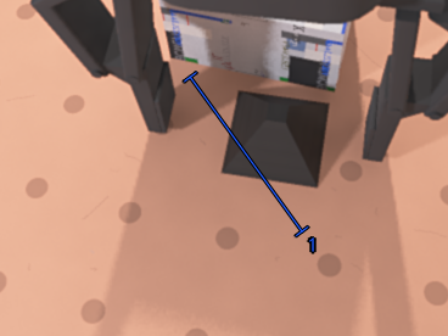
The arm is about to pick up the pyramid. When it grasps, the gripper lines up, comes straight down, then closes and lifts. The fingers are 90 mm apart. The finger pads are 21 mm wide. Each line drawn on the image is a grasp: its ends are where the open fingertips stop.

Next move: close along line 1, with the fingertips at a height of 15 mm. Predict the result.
It slips out of the fingers as they lift.
